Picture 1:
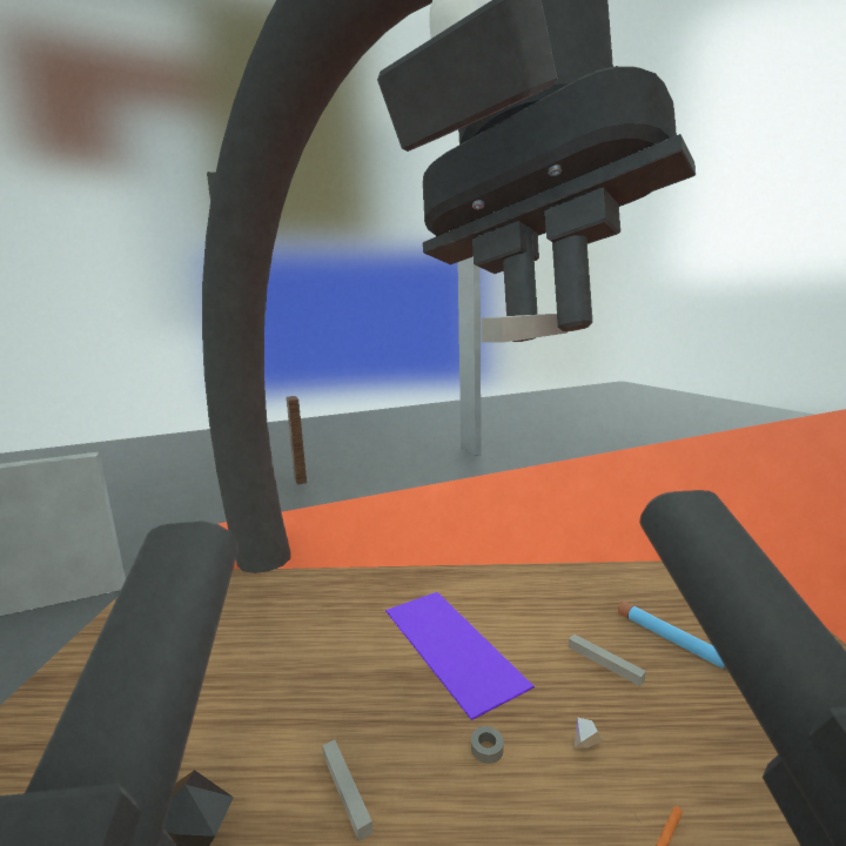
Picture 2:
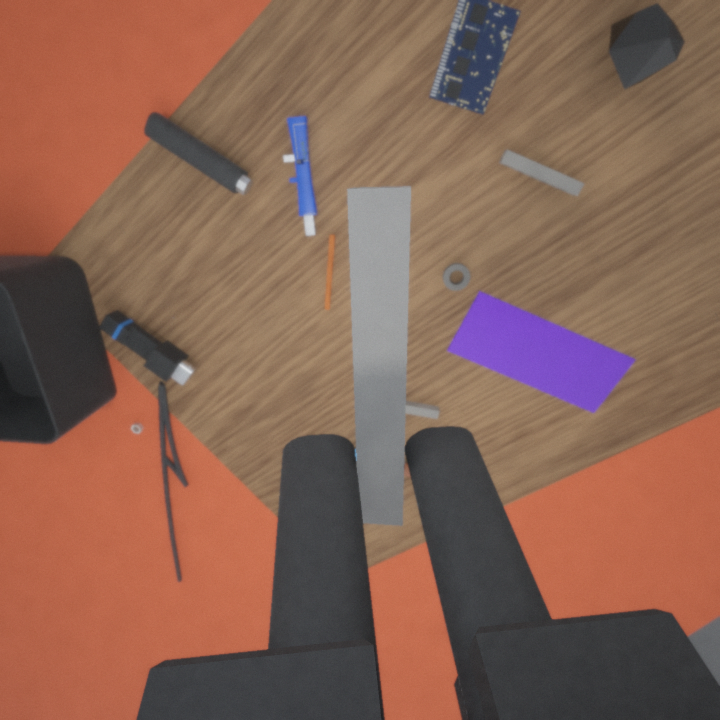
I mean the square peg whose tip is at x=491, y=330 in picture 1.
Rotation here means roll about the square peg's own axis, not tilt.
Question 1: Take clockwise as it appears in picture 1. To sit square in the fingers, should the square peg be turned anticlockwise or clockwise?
Anticlockwise
